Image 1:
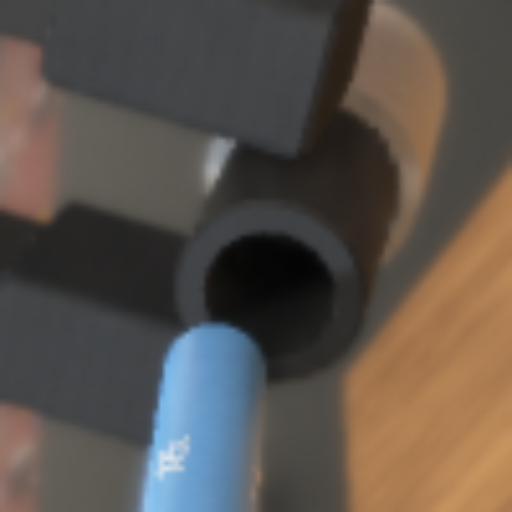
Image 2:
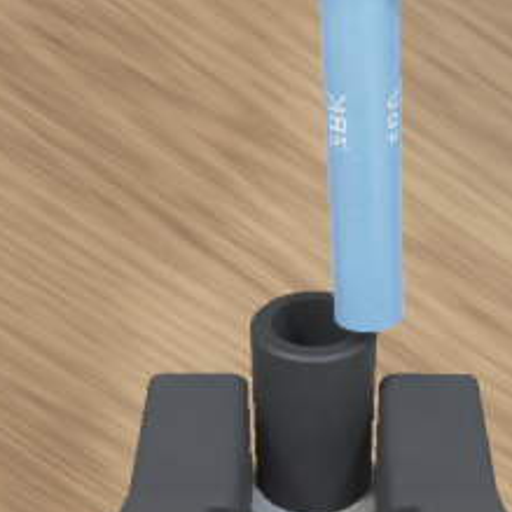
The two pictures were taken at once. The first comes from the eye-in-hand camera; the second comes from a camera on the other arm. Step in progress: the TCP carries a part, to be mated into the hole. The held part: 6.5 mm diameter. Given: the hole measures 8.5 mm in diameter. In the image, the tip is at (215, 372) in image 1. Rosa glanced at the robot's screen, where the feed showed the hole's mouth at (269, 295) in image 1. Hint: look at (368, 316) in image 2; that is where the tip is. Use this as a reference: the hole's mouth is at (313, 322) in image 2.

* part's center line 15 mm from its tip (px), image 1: (204, 470)
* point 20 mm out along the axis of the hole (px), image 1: (218, 429)
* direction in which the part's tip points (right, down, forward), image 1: [0.06, -0.47, 0.88]
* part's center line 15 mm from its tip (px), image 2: (364, 161)
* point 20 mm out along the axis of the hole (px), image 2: (313, 125)
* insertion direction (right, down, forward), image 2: [-0.01, 0.79, 0.61]
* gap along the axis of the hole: 2.0 mm
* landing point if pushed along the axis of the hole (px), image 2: (368, 333)
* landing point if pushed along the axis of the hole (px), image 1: (220, 359)
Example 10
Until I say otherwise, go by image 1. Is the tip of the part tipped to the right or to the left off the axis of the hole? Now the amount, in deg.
6.1° left
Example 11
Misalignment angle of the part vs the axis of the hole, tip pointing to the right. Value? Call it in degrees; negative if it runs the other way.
-6.1
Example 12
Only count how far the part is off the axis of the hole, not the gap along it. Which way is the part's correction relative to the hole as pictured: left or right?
Right
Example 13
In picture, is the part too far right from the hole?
No
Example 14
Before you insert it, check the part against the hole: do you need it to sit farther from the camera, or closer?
Closer
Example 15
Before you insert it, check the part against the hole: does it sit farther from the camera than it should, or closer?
Farther
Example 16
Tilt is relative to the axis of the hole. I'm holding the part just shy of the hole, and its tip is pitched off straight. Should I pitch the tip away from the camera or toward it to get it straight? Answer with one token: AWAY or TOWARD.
TOWARD
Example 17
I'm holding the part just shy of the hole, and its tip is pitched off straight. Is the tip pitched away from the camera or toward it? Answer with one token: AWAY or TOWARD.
AWAY
